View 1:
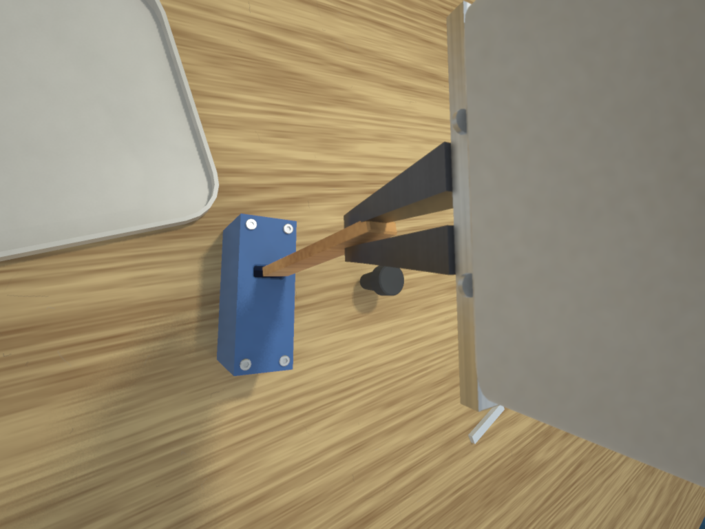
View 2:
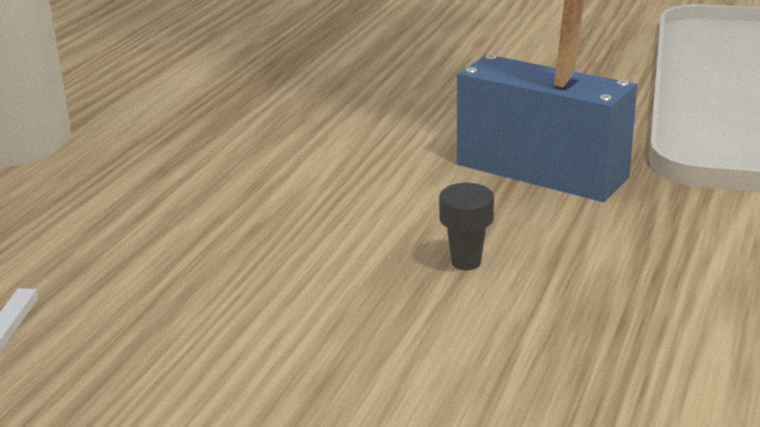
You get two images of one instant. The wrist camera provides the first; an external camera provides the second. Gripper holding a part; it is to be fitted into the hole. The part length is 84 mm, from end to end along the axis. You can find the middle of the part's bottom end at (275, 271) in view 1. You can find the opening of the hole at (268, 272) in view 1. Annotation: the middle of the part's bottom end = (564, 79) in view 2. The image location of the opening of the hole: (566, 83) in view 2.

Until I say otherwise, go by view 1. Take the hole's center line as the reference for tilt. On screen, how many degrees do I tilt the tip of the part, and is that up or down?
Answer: 6°, up
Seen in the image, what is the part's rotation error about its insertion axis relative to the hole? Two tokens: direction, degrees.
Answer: anticlockwise 4
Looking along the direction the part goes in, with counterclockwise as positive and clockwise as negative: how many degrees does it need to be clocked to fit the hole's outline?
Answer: -4°
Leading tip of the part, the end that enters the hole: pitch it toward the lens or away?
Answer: Away
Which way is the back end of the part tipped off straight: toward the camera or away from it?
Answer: The back end is tipped away from the camera.
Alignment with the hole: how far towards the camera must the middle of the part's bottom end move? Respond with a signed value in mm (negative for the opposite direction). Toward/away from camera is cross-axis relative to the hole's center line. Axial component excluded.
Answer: +3
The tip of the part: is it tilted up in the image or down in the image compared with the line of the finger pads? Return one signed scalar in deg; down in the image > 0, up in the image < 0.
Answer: +10
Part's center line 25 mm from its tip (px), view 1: (298, 262)
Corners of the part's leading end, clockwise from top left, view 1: (262, 268), (286, 268), (286, 275), (263, 275)
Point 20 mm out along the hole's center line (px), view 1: (280, 269)
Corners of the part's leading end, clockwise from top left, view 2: (565, 71), (573, 73), (562, 87), (555, 85)
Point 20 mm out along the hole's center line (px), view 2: (568, 45)
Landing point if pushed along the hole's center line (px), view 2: (563, 85)
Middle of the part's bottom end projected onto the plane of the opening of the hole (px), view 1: (273, 272)
